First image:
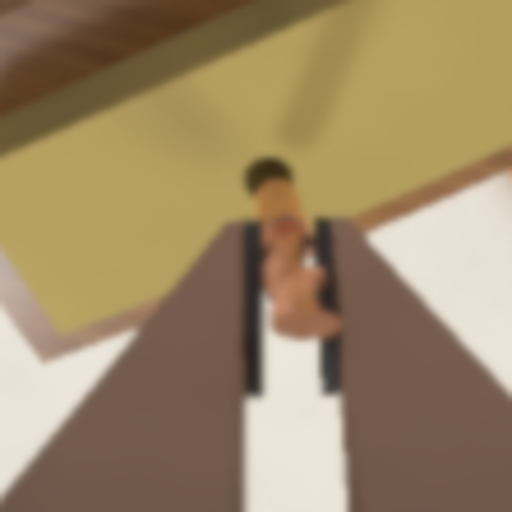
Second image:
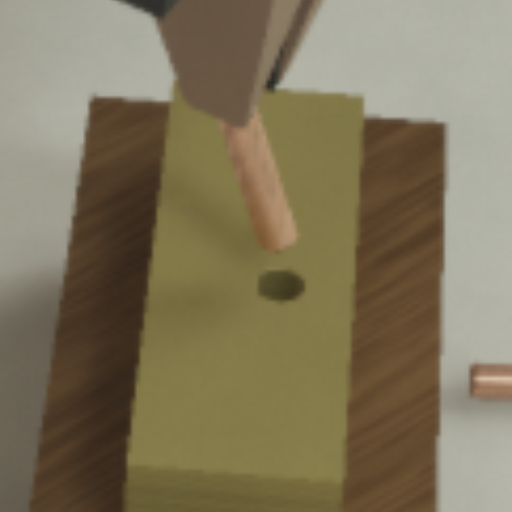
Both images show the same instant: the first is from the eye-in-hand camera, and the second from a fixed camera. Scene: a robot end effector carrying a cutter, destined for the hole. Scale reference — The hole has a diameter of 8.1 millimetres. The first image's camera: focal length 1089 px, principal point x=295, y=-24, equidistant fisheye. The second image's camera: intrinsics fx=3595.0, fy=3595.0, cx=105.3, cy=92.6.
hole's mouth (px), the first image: x=268, y=179
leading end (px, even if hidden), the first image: x=277, y=200
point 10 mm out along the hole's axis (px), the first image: x=272, y=212
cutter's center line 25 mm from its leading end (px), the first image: x=285, y=235
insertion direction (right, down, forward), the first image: [-0.08, -0.33, 0.94]
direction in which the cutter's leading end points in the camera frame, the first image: [-0.06, 0.02, 1.00]
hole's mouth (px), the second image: x=279, y=284
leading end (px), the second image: x=279, y=242
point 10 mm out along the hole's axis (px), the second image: x=282, y=240
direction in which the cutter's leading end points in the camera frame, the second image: [0.29, 0.83, 0.47]
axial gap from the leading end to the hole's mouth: 8.3 mm
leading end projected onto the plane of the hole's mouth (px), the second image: x=276, y=279
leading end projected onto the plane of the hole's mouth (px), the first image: x=274, y=173

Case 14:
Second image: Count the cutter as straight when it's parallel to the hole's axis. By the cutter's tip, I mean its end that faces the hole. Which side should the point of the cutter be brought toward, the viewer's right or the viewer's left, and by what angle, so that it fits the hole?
The viewer's left, 19°

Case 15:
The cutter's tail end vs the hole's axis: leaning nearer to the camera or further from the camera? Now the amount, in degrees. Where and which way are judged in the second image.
8° further

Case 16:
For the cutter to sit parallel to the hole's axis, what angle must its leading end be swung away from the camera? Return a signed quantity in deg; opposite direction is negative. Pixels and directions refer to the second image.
8
